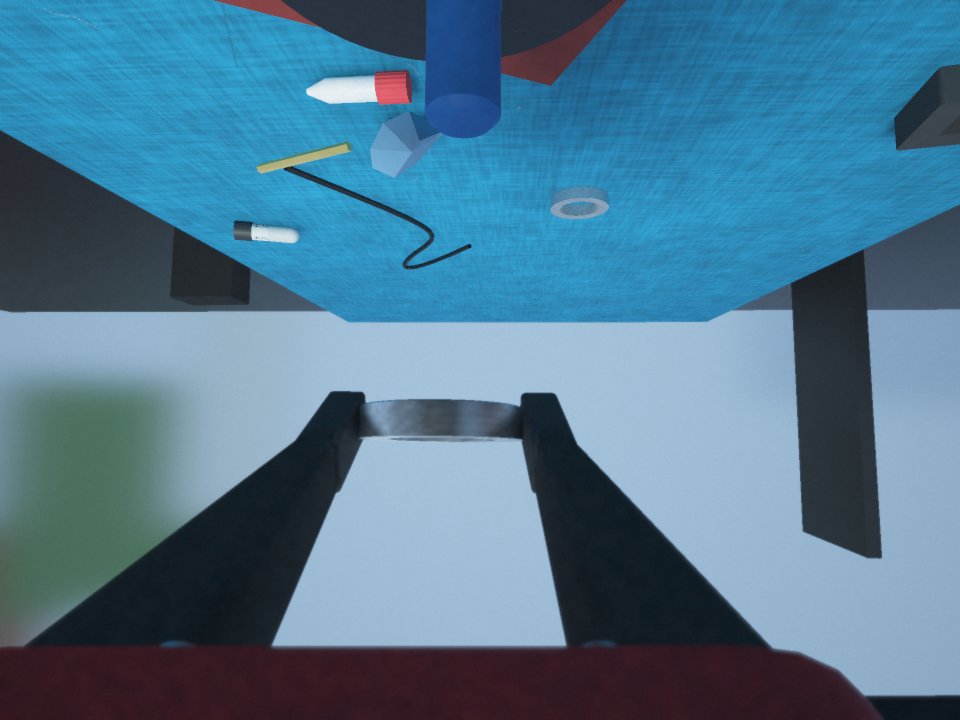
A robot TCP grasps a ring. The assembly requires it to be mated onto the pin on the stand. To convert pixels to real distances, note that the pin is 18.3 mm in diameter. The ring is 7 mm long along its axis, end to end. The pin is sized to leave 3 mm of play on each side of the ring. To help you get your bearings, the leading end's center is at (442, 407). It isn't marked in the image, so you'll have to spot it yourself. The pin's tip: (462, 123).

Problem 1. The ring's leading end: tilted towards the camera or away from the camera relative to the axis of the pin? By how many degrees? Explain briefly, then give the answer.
If it were straight, the ring would be seen about 90° from end-on
It's seen about 85° from end-on
Its back end leans 90 - 85 = 5° towards the camera, so its leading end points away from the camera
=> away, 5°
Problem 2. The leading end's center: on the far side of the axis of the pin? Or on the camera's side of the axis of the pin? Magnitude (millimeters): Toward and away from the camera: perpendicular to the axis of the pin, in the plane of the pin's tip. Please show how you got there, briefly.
Leading end at (442, 407), pin at (462, 123)
Gap along the axis ≈ 68.1 mm
Pushed straight on, it lands at (446, 123)
Its miss has a component of 0.6 px away from the camera
Scale that way ≈ 2.17 px/mm
Offset = 0.6 / 2.17 = 0.3 mm
=> far side, 0.3 mm
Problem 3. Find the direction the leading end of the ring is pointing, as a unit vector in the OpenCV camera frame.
[0.01, -0.98, 0.18]
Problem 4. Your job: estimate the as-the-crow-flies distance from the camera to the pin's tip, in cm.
14.4 cm
